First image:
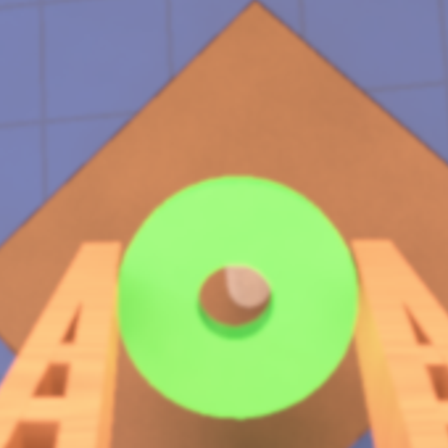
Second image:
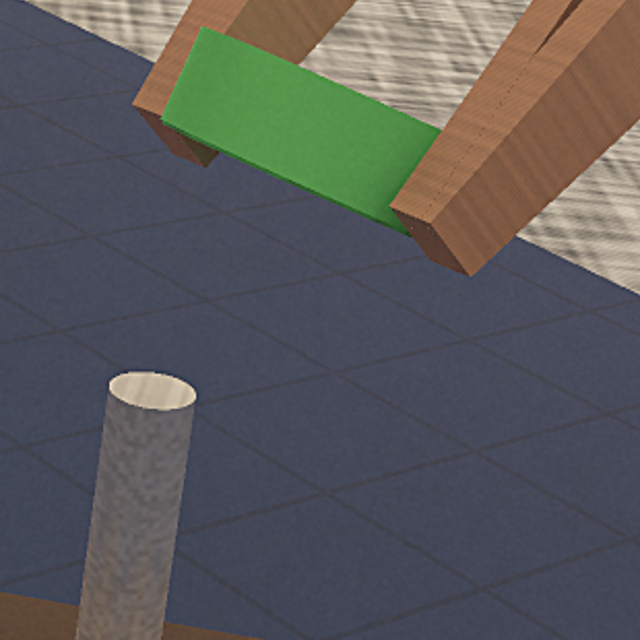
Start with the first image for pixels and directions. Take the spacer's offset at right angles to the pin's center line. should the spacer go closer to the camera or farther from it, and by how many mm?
farther from the camera, 13.4 mm

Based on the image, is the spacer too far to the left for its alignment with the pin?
Yes

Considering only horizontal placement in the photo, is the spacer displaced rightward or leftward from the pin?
It's displaced leftward.

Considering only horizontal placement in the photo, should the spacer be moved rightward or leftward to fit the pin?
It should be moved rightward.

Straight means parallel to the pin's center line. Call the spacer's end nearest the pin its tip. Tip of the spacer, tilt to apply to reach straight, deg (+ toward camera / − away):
24°

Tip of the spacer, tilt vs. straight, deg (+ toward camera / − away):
-24°
